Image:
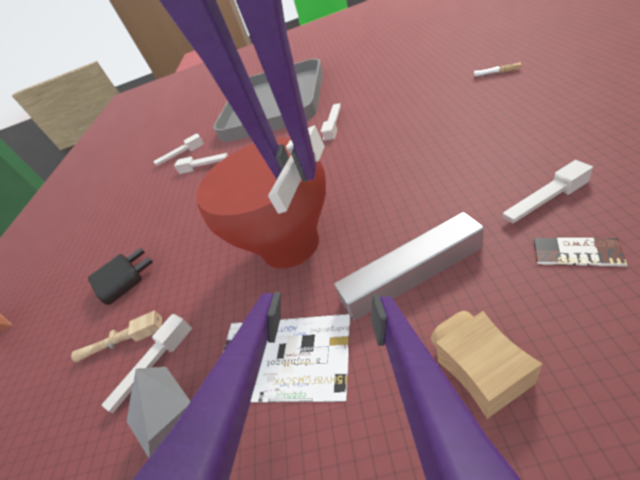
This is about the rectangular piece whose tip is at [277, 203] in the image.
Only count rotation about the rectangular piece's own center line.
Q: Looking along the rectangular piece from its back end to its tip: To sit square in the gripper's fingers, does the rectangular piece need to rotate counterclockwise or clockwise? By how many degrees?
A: Counterclockwise, 9.1 degrees
